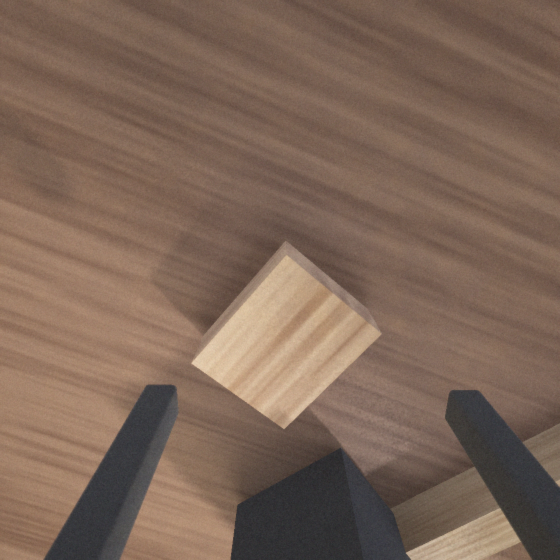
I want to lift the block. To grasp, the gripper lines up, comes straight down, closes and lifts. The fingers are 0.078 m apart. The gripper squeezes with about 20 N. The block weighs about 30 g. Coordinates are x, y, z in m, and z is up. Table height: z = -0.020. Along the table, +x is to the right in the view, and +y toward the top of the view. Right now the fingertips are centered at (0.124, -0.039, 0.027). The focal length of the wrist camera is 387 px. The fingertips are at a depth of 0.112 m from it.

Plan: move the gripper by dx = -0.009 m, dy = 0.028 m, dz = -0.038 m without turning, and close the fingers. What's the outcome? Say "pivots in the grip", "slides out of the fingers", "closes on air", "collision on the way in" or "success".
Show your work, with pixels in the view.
Open fingertips: (173, 269) and (389, 273)
Their height above the table: 0.009 m
Way in: clear.
The fingers overlap it by 0.012 m from their tips.
They meet a corner or a slope.
That's too steep for friction to hold.
Answer: slides out of the fingers
